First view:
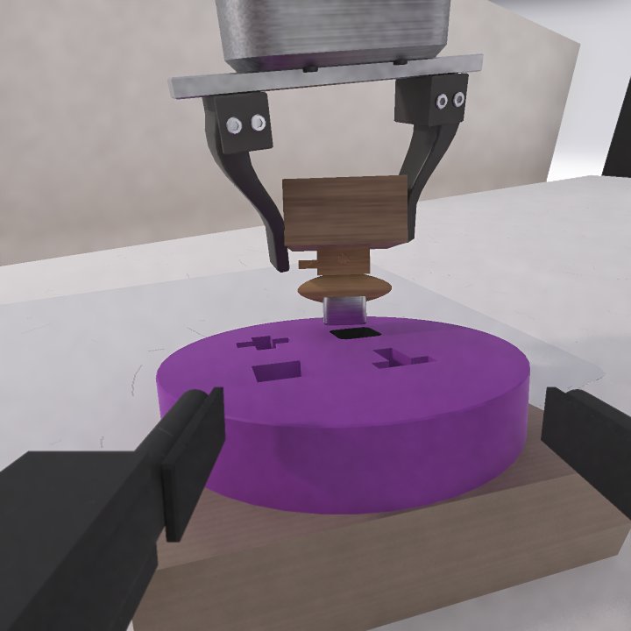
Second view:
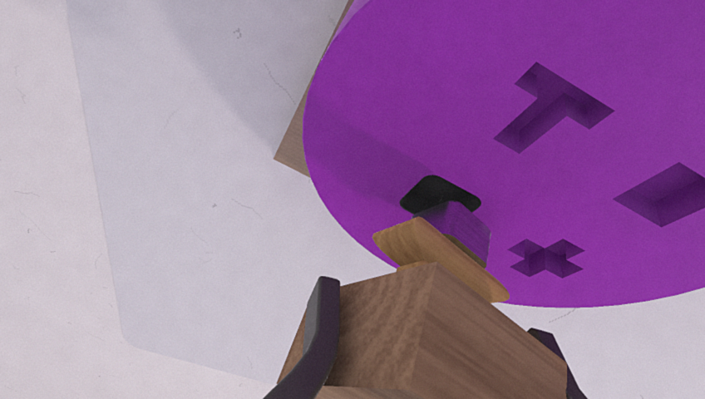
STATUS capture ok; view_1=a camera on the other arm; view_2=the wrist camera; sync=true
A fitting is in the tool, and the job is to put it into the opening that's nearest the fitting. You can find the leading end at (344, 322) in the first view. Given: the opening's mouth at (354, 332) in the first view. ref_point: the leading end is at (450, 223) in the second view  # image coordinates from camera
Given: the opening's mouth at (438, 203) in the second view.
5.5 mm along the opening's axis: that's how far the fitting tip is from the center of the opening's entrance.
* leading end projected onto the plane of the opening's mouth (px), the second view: (452, 210)

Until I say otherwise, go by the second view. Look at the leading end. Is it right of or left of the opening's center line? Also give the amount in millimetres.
right, 5 mm

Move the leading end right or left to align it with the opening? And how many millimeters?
left, 5 mm
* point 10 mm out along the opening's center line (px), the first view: (354, 312)
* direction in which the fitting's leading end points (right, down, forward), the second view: [0.31, -0.76, 0.57]

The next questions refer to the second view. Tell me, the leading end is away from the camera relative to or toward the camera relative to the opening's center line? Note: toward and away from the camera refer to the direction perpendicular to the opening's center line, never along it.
away
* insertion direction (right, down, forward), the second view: [0.26, -0.74, 0.62]

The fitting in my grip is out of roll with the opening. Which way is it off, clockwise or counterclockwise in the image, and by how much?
Clockwise, by 15.3°.

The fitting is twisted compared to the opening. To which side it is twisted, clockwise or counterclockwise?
Clockwise
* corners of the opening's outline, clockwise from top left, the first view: (328, 330), (366, 326), (383, 335), (341, 339)

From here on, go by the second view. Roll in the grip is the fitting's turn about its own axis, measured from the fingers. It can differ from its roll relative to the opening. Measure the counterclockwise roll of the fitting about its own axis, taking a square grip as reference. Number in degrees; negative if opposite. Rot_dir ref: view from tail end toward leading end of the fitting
-20.1

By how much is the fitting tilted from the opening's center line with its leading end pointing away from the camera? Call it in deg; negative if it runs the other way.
-2.4

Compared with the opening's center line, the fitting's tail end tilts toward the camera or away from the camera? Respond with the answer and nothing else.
away
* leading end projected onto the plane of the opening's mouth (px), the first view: (344, 334)

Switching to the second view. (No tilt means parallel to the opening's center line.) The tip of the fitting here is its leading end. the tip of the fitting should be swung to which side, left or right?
left
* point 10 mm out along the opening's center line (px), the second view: (435, 227)
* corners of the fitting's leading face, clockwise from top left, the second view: (410, 215), (455, 197), (493, 231), (446, 245)
